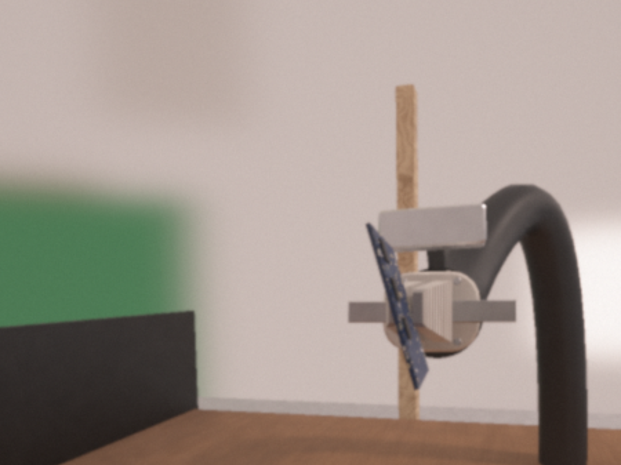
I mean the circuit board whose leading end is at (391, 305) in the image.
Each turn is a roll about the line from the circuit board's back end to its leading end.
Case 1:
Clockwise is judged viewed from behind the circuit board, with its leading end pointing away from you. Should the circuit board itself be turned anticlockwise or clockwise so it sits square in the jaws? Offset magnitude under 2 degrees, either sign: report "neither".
Anticlockwise
